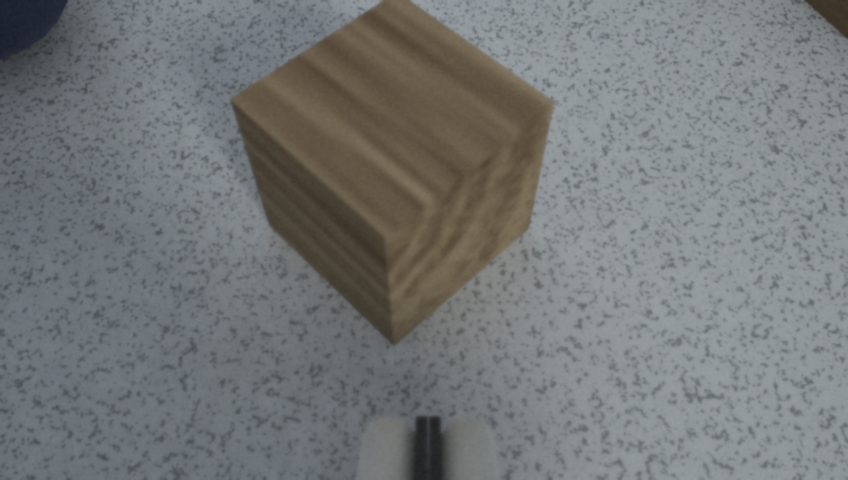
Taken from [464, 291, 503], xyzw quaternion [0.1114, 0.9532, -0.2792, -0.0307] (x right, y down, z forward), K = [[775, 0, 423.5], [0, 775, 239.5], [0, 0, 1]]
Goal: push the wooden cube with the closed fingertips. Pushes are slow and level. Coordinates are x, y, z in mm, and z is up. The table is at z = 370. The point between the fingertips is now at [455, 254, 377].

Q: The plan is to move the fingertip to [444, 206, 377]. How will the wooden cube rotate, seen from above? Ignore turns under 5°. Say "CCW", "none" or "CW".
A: none

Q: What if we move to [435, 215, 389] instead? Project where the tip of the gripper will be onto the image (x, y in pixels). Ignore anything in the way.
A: [485, 206]

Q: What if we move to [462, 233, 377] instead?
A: [362, 356]

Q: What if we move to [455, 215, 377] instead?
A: [380, 263]
